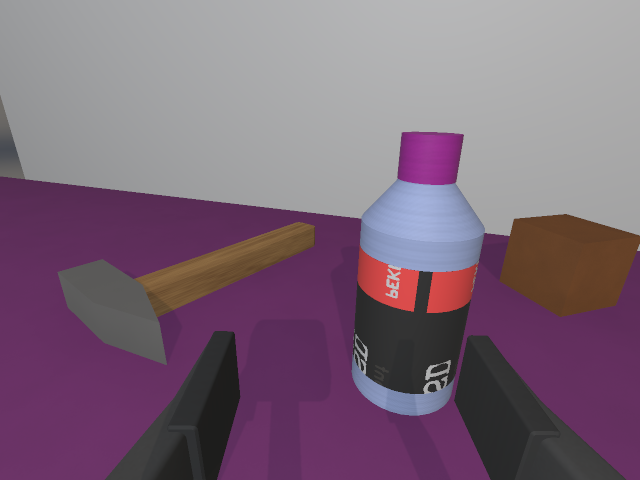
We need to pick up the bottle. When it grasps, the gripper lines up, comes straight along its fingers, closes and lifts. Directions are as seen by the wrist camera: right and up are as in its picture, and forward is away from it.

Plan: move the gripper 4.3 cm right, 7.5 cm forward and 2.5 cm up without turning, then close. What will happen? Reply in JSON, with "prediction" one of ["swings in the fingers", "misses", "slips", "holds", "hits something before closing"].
{"prediction": "holds"}

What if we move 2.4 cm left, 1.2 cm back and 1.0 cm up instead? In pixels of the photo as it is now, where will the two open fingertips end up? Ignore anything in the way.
(136, 343) and (388, 347)

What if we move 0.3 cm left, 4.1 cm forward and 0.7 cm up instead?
(253, 314) and (412, 316)
